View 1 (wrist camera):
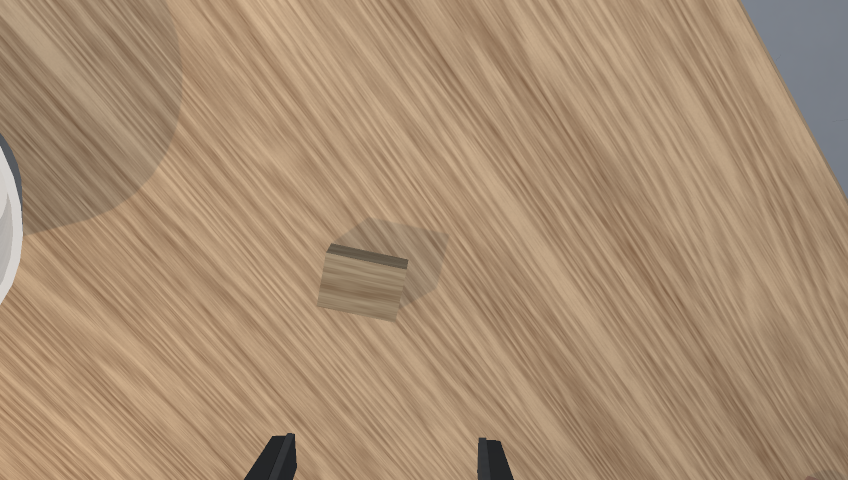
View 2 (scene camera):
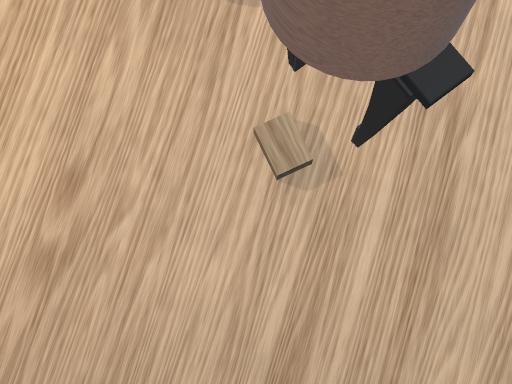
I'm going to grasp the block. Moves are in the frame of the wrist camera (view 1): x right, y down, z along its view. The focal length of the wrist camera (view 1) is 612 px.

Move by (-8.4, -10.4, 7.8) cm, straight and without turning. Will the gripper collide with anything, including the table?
No.

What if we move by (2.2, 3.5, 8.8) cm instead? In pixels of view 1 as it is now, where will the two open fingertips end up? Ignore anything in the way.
(403, 462) and (515, 465)

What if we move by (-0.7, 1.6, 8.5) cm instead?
(325, 413) and (439, 415)

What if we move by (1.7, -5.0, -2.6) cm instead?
(355, 235) and (577, 238)

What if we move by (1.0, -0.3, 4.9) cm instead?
(359, 385) and (495, 387)

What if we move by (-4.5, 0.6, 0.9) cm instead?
(123, 462) and (292, 466)

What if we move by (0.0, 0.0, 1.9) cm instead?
(311, 425) and (471, 428)
